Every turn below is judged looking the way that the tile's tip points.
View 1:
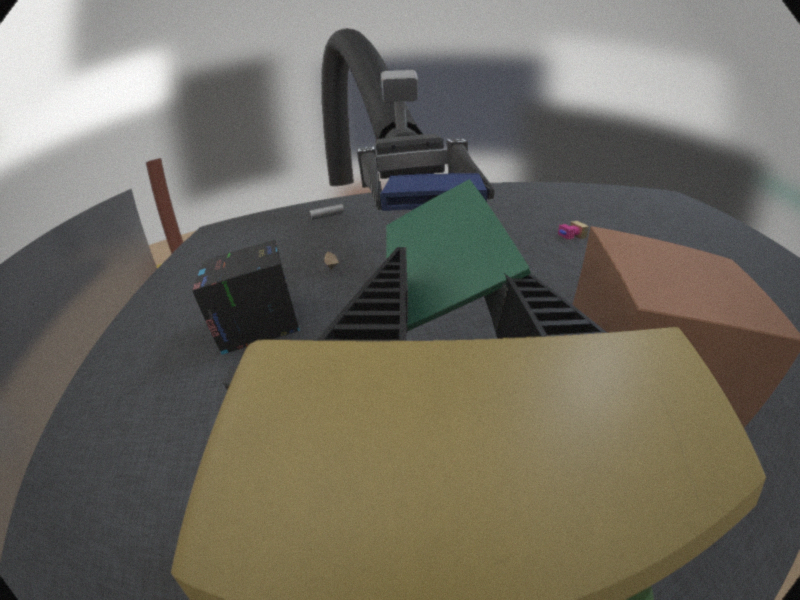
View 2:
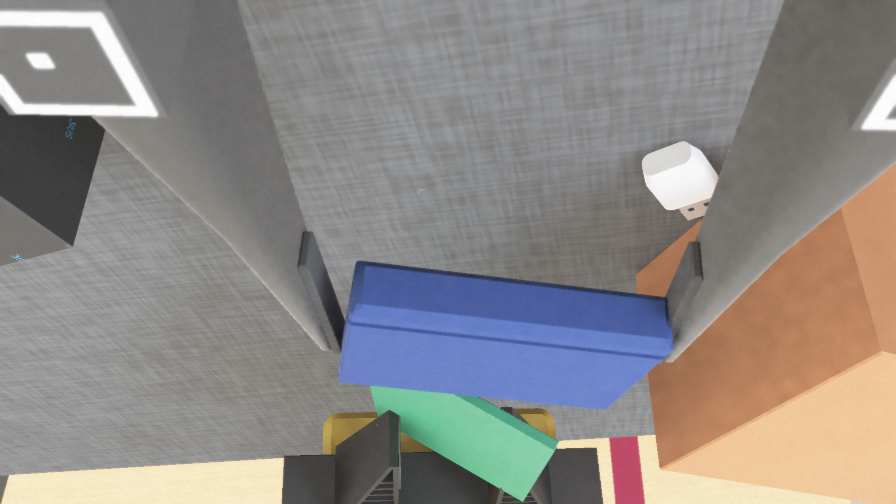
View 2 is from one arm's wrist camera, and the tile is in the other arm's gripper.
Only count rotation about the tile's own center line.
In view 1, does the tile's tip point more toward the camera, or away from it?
Away

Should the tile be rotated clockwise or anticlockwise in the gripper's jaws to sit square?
Clockwise
